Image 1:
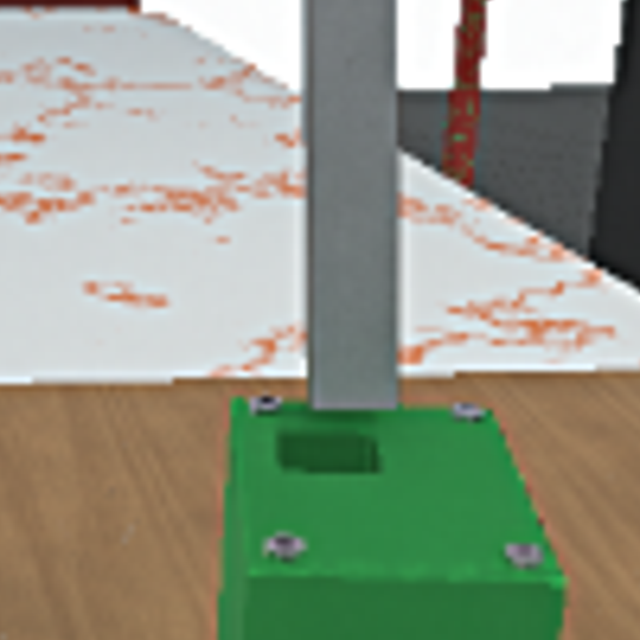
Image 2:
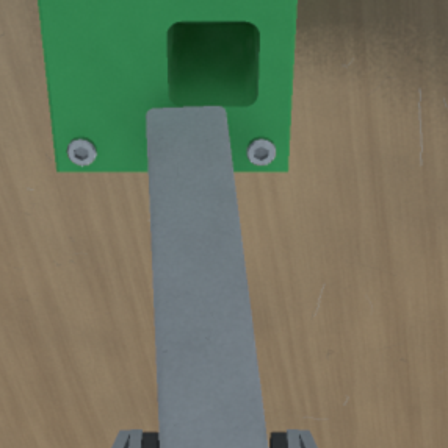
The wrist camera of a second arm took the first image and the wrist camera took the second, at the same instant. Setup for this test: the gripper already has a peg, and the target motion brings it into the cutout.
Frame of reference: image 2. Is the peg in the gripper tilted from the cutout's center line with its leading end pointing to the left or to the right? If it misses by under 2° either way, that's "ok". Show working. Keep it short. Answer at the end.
Leading end at x=186, y=138
50 mm back along its center line: x=203, y=350
If it were straight, that would be at x=178, y=304
The difference has a component of 26.1 px to the right
At about 6.79 px/mm, that's 26.1 / 6.79 = 3.8 mm
Its back end leans asin(3.8 / 50) = 4° that way, so its leading end points to the left
Answer: Left

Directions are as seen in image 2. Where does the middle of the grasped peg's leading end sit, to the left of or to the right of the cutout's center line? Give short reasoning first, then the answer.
Leading end at x=186, y=138, cutout at x=213, y=65
Gap along the axis ≈ 3.8 mm
Pushed straight in, it lands at x=187, y=129
Its miss has a component of 24.7 px to the left
Scale that way ≈ 5.48 px/mm
Offset = 24.7 / 5.48 = 4.5 mm
Answer: Left

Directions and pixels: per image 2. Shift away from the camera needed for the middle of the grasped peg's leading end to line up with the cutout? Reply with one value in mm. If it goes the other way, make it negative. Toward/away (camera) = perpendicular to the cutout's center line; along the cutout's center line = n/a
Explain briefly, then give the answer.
Image 2: leading end at x=186, y=138, cutout at x=213, y=65
Image 1: leading end at x=352, y=401, cutout at x=327, y=452
Let g be the gap along the axis, d the offset away from image 2's camera, and s the offset to the right in image 2
s ≈ -4.5 mm
In image 2 it looks 13.1 mm out along the axis: 0.41 g + 0.91 d + 0.03 s = 13.1
In image 1 it looks 8.6 mm out along the axis: 0.92 g + 0.39 d - 0.03 s = 8.6
Solving: g = 3.8 mm, d = 12.9 mm
Answer: -12.9

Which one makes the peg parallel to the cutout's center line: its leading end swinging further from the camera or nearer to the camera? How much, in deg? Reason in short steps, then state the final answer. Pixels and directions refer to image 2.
If it were straight, the peg would be seen about 28° from end-on
It's seen about 39° from end-on
Its back end leans 39 - 28 = 11° further from the camera, so its leading end points nearer to the camera
Answer: Further, 11°
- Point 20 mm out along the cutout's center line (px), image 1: x=336, y=332
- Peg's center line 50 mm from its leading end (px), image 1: x=349, y=90
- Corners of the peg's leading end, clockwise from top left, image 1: x=305, y=394, x=391, y=392, x=401, y=408, x=312, y=411
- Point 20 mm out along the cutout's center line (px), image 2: x=213, y=117
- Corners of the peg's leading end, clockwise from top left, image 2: x=145, y=108, x=226, y=105, x=225, y=167, x=148, y=170
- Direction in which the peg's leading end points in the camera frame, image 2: [-0.07, -0.75, 0.66]
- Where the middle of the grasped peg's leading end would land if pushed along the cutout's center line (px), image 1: x=350, y=422

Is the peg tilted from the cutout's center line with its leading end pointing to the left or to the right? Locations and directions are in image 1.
Right

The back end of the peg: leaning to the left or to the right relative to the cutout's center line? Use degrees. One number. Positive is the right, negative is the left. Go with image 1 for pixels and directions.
-5
